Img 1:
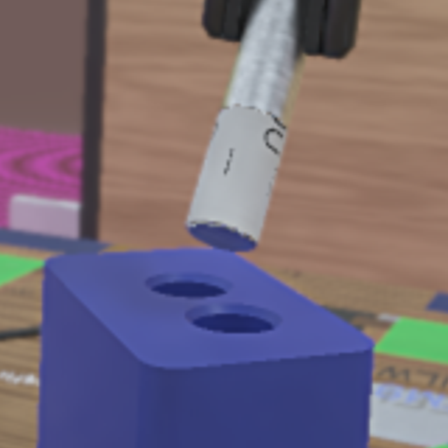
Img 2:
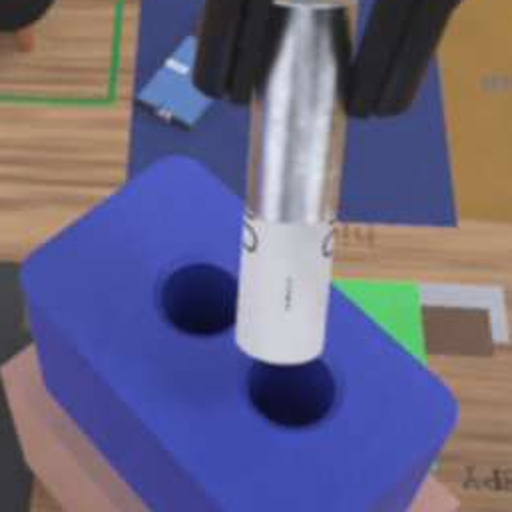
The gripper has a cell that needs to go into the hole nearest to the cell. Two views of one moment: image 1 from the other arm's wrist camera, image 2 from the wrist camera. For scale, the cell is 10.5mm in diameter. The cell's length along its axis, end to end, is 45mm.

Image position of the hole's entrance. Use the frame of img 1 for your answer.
(233, 317)
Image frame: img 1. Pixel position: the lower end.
(220, 238)
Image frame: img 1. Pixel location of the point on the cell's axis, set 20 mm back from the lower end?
(255, 113)
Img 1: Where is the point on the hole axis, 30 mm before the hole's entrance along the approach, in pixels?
(243, 106)
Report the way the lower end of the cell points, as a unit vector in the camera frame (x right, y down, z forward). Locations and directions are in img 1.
[-0.27, 0.85, -0.45]
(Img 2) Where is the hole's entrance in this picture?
(291, 382)
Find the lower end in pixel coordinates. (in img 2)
(278, 344)
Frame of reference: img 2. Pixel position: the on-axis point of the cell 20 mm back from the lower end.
(291, 194)
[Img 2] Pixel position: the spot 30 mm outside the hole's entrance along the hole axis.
(316, 270)
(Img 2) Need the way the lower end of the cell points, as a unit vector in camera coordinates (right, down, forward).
[0.01, 0.94, 0.35]
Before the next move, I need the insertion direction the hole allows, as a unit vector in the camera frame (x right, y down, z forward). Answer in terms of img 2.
[0.11, 0.57, 0.81]
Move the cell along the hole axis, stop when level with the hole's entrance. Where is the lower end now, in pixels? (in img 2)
(271, 380)
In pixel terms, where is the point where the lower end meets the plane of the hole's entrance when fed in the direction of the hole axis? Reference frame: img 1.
(216, 315)
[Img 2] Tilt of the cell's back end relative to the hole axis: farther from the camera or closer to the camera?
farther
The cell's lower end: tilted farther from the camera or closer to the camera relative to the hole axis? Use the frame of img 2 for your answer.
closer
